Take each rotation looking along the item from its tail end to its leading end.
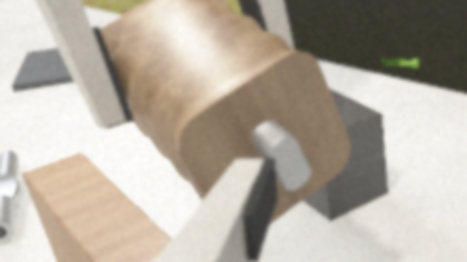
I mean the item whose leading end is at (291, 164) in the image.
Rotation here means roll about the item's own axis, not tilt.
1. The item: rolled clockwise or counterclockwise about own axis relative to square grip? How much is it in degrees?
clockwise, 17°
